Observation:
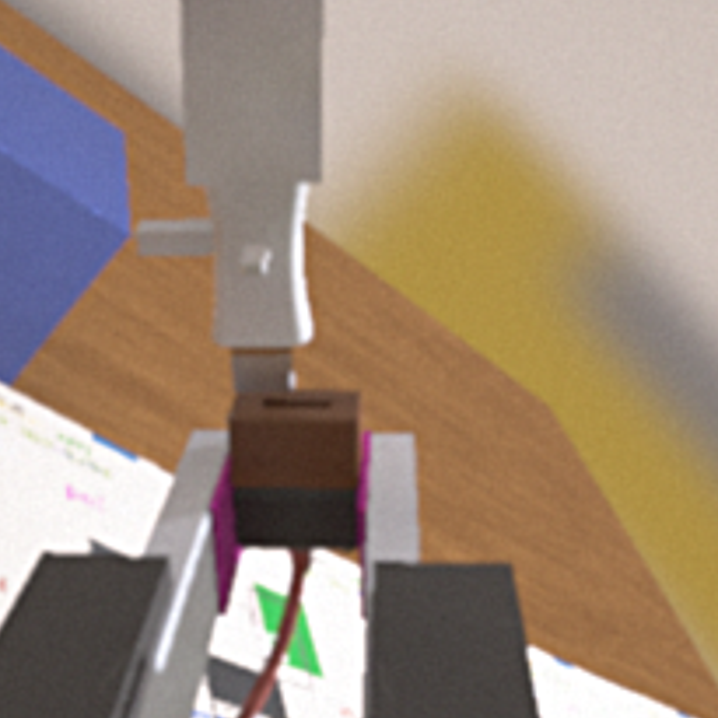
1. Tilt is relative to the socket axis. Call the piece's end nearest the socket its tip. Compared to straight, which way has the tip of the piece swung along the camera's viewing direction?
Away from the camera
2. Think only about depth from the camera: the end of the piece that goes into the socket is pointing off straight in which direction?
Away from the camera
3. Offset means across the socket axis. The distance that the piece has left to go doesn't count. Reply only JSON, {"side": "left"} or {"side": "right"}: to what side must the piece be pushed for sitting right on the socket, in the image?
{"side": "right"}
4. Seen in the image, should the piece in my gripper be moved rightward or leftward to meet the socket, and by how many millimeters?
Rightward, 5.0 mm
